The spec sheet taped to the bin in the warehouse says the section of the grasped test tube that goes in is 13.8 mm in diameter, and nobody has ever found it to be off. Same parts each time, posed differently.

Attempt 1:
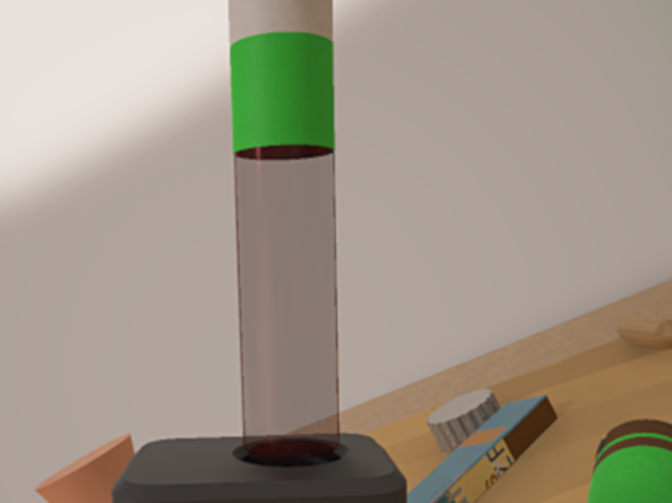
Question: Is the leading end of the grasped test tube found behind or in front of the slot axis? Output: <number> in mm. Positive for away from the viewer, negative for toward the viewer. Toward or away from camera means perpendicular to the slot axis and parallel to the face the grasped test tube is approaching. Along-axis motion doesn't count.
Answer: 0.0
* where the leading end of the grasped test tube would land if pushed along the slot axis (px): (291,451)

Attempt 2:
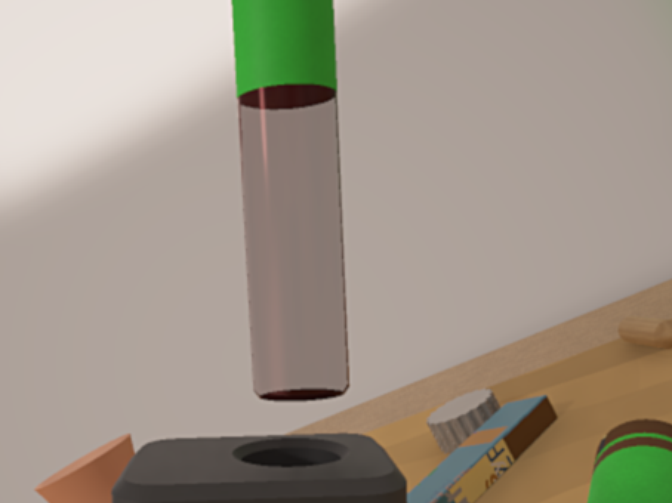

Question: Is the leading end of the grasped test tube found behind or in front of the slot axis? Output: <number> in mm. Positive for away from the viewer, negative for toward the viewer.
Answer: 1.4
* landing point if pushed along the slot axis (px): (302,448)

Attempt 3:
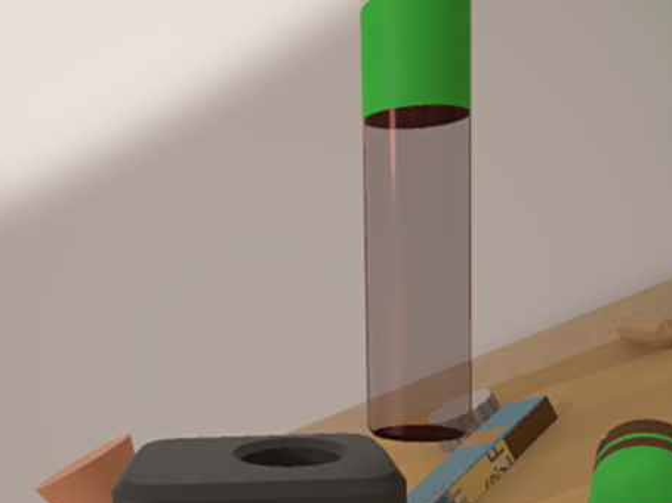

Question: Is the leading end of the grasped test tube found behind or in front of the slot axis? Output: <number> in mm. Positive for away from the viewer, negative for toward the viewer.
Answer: -3.4
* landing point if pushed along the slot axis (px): (418,457)

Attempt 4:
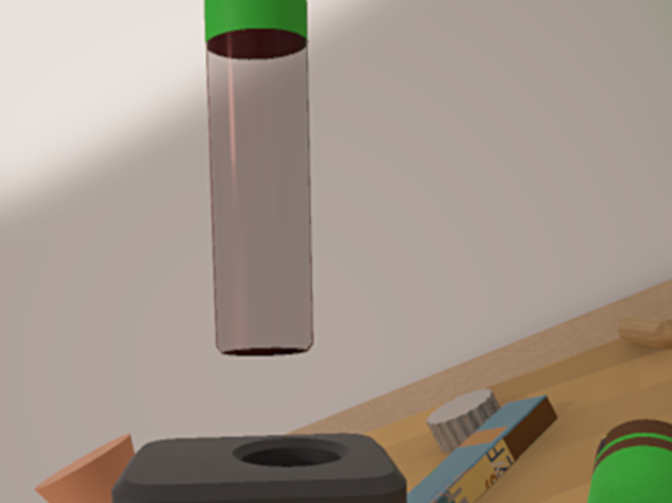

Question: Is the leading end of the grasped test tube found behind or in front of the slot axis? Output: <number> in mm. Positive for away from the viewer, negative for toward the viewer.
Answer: 0.2
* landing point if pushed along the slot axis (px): (267,451)
